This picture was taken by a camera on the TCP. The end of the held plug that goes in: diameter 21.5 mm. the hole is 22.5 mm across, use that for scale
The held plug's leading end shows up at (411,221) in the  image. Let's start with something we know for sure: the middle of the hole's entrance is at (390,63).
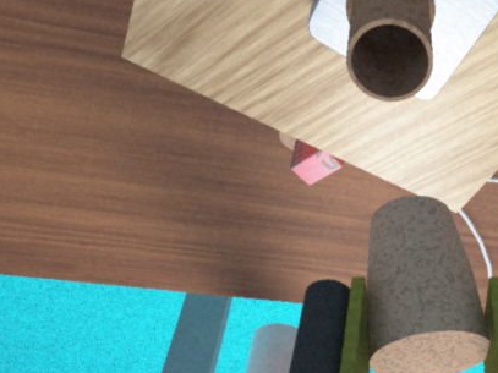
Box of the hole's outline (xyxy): [351, 24, 428, 97]
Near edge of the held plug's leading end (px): (412,195)
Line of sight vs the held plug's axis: 54 degrees
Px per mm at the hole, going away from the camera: 3.3
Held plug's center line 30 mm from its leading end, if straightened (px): (414,342)
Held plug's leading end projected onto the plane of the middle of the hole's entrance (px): (407,64)
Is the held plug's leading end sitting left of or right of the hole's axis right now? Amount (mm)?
Right, 5 mm
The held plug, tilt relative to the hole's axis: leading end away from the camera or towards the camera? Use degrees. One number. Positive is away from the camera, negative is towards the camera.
-8
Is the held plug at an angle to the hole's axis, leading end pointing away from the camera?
No
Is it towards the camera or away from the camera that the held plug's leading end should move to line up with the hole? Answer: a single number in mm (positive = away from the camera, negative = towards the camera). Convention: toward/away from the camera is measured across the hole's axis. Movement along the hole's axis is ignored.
0
